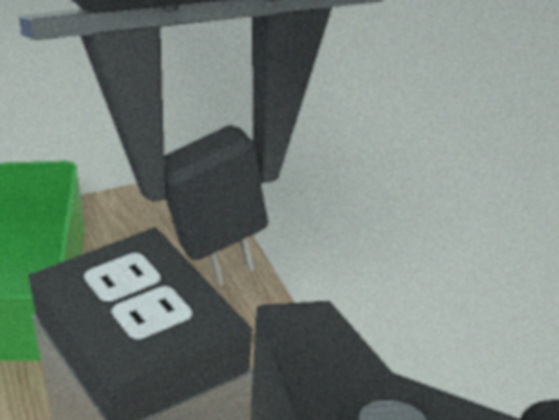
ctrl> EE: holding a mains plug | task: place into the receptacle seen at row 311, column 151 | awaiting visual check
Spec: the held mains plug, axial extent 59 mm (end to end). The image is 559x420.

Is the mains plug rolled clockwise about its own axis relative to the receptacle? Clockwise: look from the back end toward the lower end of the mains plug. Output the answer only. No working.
yes
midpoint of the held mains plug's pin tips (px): (233, 273)
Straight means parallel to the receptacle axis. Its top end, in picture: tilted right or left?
left
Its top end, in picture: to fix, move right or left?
right
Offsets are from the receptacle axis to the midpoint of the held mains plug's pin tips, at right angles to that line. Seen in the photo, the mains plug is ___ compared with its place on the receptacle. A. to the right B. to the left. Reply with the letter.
A
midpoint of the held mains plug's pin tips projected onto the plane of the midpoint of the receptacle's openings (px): (233, 279)
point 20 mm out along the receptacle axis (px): (149, 270)
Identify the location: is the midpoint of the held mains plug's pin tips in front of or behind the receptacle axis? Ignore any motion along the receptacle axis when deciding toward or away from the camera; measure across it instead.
behind
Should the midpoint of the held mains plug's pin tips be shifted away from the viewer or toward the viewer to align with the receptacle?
toward
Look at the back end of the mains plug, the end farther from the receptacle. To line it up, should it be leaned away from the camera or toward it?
Away
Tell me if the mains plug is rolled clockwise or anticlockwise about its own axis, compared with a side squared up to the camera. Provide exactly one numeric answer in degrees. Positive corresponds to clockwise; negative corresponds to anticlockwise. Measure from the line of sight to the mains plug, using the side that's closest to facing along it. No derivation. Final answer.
-15
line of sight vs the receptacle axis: 47°
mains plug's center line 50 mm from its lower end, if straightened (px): (239, 160)
